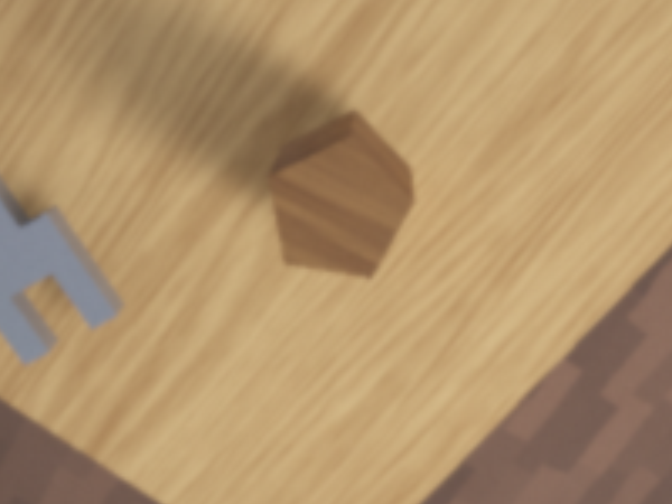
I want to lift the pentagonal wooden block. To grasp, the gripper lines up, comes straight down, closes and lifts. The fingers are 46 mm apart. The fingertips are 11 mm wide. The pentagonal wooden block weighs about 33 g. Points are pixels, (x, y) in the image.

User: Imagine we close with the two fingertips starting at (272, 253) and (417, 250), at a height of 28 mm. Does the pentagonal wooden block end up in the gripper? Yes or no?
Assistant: Yes
